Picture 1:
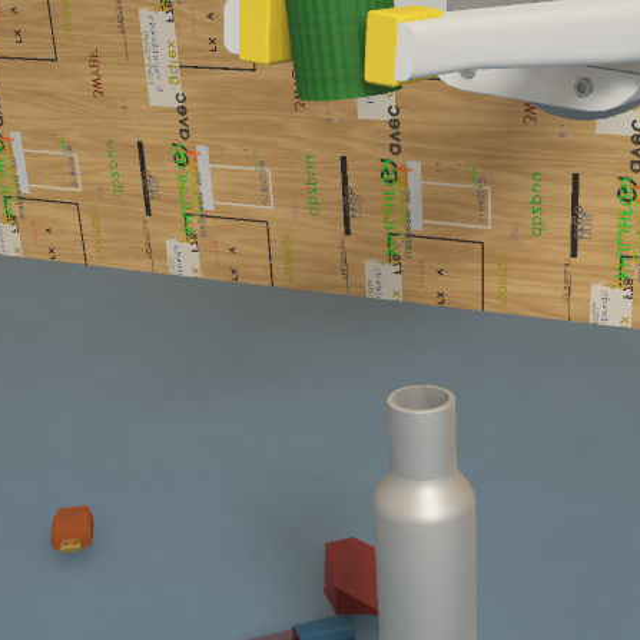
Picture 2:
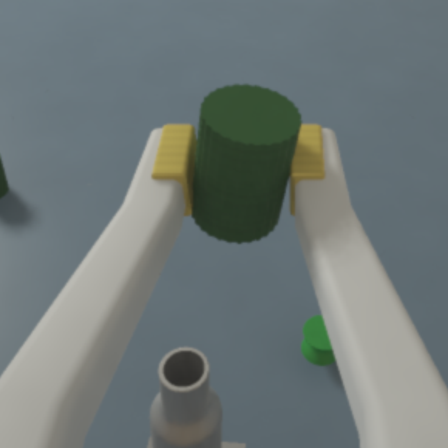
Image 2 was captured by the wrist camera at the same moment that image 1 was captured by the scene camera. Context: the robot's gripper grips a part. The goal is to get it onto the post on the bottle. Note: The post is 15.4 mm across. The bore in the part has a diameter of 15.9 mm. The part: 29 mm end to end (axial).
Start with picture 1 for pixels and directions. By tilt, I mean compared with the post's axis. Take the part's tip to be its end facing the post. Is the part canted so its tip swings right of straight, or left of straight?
Right

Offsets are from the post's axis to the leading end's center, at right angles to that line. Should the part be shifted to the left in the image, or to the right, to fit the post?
It should be shifted to the right.

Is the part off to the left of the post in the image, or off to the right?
It's off to the left.

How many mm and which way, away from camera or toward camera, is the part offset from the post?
6.3 mm away from the camera.

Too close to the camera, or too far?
Too far.

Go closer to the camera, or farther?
Closer.

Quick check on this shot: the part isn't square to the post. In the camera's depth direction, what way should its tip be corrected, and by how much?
Away from the camera, 4.1°
